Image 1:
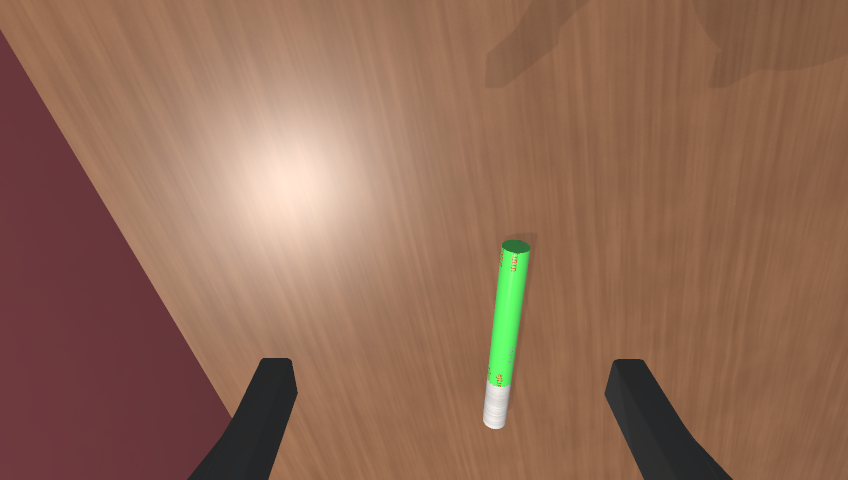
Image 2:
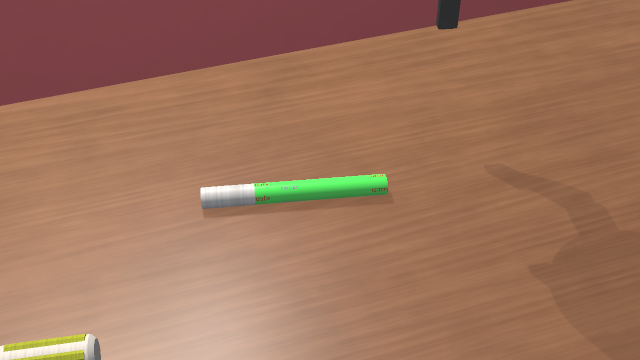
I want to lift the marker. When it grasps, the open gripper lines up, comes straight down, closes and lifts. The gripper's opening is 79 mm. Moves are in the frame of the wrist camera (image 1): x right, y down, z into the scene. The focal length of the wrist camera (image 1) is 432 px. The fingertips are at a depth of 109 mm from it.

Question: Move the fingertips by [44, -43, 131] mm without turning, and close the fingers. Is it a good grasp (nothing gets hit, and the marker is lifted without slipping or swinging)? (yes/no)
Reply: no
